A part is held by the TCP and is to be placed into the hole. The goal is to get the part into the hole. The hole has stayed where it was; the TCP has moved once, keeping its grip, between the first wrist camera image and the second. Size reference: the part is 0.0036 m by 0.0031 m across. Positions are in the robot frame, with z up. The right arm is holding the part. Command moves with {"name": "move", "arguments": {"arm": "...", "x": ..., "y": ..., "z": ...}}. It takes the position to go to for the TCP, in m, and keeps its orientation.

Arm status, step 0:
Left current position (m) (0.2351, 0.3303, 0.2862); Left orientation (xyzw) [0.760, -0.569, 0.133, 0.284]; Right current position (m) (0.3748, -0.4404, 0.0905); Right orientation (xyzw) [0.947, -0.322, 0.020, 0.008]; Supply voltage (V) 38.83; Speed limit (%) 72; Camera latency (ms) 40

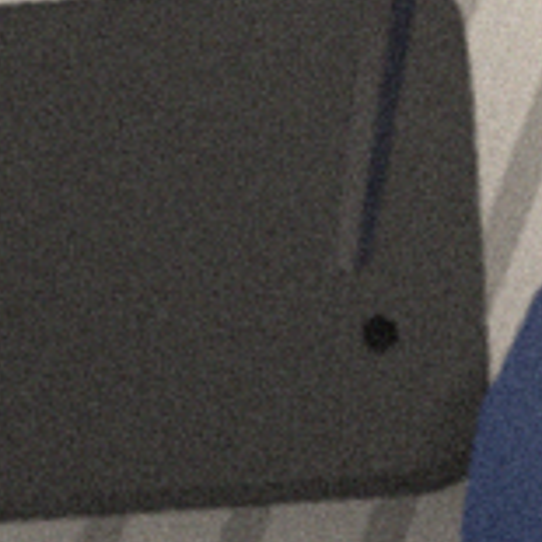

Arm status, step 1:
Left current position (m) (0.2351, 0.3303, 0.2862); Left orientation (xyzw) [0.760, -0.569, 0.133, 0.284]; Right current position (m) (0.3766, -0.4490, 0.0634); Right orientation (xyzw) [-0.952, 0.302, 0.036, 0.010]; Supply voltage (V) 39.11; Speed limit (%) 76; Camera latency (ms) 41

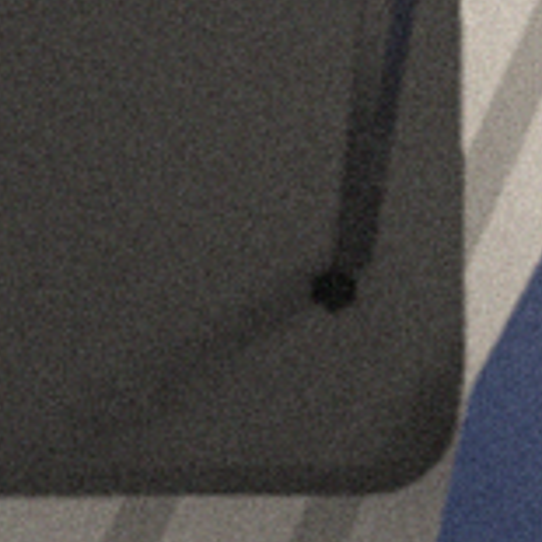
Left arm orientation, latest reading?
[0.760, -0.569, 0.133, 0.284]

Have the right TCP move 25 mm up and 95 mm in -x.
{"name": "move", "arguments": {"arm": "right", "x": 0.2816, "y": -0.4490, "z": 0.0884}}
